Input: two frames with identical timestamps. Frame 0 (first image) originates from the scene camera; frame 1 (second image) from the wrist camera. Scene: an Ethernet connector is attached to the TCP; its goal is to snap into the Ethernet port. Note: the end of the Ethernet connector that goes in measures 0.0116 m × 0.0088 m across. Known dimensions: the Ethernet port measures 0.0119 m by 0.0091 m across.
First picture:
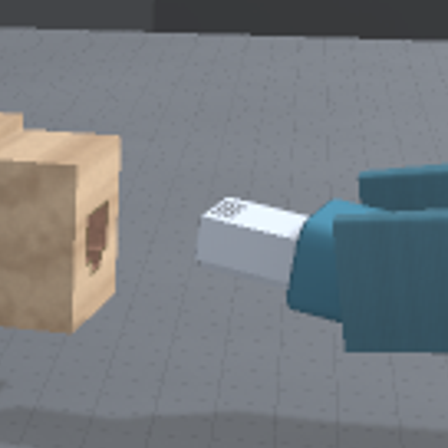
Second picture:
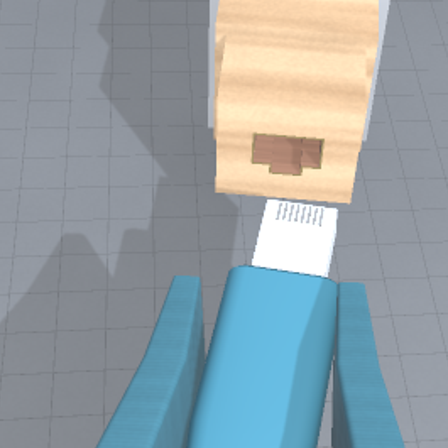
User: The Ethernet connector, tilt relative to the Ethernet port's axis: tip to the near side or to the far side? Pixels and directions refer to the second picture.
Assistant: near side
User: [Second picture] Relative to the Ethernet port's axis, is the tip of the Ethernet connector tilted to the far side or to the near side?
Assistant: near side
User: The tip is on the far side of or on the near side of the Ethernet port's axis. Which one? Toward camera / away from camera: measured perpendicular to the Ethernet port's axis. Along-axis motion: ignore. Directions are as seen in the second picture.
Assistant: near side
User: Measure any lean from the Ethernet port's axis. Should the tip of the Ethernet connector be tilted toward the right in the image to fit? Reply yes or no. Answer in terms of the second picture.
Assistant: no
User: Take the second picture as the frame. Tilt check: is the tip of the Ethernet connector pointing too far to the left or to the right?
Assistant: right
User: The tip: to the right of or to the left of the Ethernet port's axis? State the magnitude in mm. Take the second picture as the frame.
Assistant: 3.3 mm right
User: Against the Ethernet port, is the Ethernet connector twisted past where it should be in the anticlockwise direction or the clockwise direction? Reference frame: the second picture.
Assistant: anticlockwise
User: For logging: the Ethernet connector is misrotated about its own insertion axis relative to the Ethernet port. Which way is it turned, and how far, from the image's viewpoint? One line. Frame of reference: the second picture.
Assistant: counterclockwise 3.7 degrees
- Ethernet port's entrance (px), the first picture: (97, 232)
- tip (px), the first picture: (210, 227)
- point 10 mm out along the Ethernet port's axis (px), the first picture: (163, 238)
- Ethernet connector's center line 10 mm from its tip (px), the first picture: (275, 243)
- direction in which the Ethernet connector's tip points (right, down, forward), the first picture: [-0.87, -0.25, 0.43]
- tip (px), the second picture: (302, 214)
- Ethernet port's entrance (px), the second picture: (287, 151)
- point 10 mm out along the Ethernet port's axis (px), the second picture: (284, 192)
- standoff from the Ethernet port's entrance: 16.0 mm
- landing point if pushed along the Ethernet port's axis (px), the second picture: (306, 147)
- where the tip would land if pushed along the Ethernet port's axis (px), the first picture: (102, 218)
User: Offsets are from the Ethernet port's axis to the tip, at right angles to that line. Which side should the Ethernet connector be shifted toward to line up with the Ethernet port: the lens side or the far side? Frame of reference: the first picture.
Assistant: the lens side
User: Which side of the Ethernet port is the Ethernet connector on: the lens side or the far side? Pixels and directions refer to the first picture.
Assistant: the far side
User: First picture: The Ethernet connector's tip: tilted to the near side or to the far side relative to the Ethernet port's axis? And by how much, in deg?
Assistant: 5.3° to the far side
